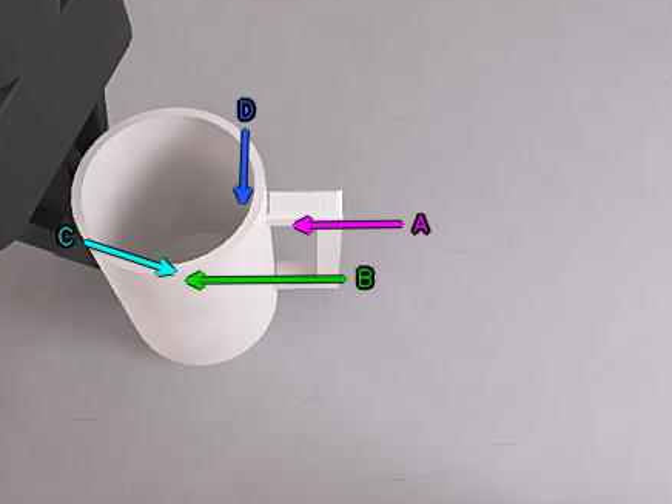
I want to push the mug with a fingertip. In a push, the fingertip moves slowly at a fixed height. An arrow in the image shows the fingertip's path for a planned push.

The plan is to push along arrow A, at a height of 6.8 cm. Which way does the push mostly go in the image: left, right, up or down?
left

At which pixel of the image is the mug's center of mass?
(205, 254)

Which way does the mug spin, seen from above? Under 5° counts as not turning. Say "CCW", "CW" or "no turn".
no turn
